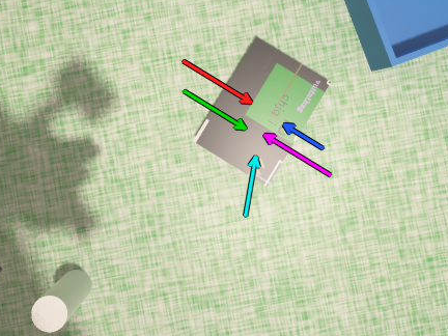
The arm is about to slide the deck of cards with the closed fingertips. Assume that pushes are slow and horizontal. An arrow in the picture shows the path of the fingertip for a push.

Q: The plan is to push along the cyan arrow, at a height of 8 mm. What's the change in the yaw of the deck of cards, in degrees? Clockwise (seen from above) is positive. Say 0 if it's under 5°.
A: 0

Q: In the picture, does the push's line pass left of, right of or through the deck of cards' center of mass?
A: Through it

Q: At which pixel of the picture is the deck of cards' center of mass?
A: (261, 111)

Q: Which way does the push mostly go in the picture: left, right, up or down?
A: up

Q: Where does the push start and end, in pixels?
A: From (245, 215) to (255, 157)
